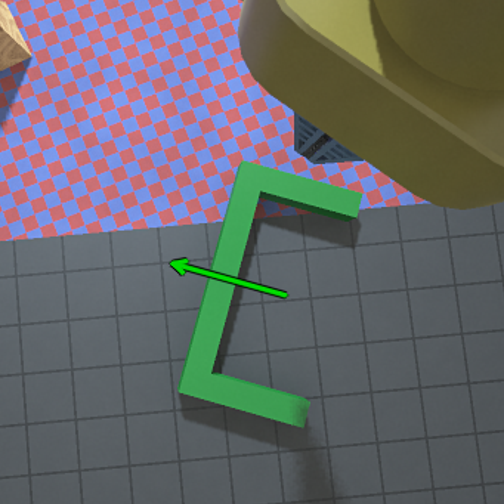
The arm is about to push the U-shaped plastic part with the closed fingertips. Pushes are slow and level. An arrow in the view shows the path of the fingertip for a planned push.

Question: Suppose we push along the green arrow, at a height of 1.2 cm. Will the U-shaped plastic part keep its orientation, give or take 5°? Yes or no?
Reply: Yes
